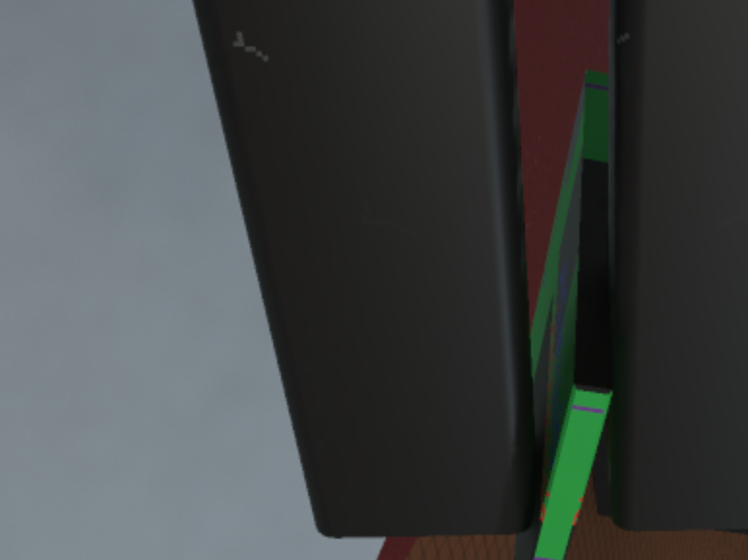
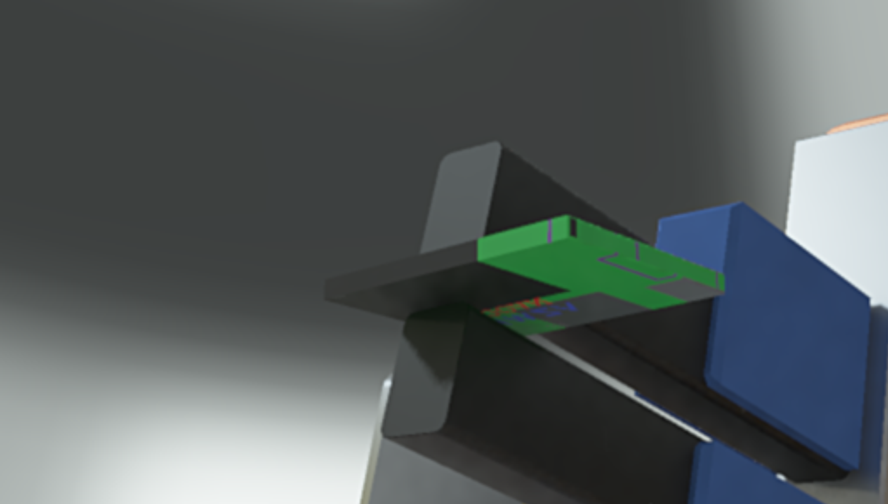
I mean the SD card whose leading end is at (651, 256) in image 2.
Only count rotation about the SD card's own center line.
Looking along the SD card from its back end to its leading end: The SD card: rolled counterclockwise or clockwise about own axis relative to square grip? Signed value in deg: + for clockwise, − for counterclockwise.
11
